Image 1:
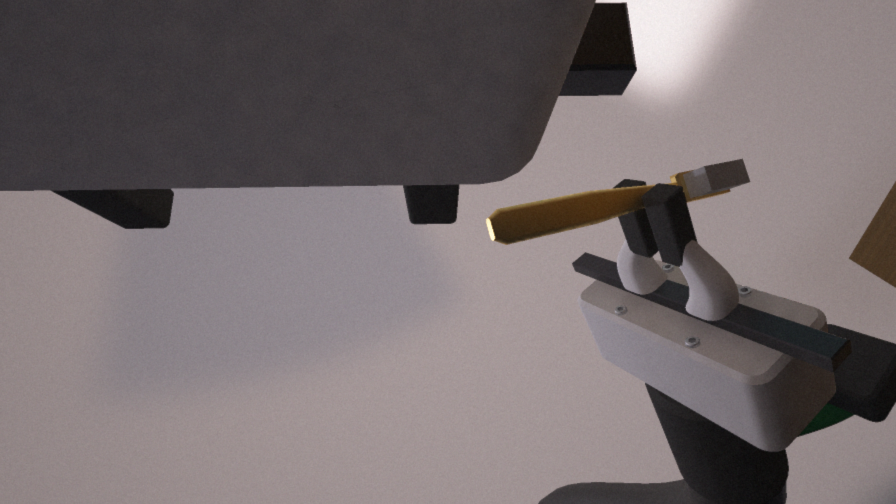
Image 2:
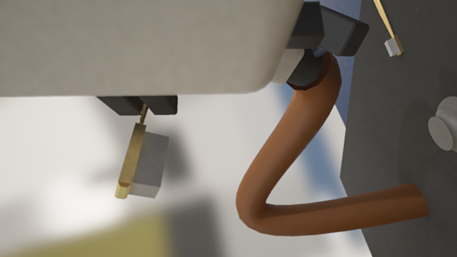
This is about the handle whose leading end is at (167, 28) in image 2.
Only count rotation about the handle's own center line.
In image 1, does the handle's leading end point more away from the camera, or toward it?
toward
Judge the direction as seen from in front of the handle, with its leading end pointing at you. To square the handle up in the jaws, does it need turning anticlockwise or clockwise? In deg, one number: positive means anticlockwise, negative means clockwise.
-25
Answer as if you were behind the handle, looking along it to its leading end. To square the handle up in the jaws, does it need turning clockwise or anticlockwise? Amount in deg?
anticlockwise, 25°
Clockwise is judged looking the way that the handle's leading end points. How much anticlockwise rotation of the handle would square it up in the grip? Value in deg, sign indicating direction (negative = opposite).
25
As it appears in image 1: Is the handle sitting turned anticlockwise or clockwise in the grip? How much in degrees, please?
anticlockwise, 25°
